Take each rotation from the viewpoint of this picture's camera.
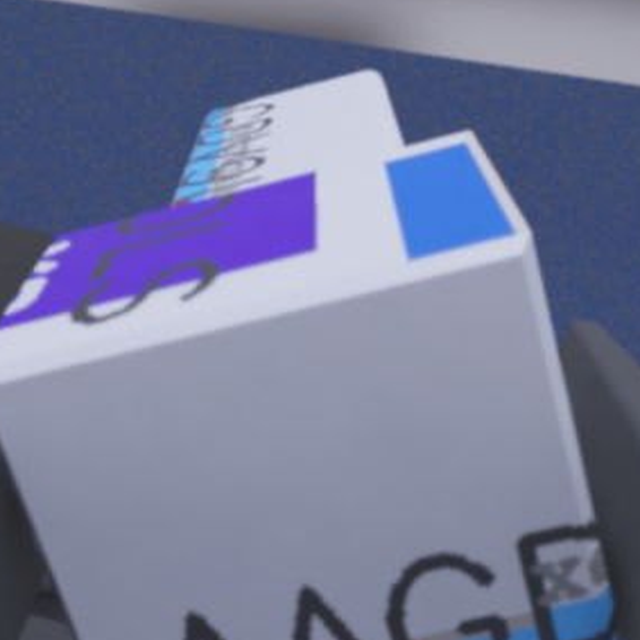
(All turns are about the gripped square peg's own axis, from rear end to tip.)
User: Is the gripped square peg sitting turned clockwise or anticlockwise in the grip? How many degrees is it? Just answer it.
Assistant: anticlockwise, 15°
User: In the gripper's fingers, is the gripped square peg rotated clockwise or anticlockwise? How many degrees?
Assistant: anticlockwise, 15°
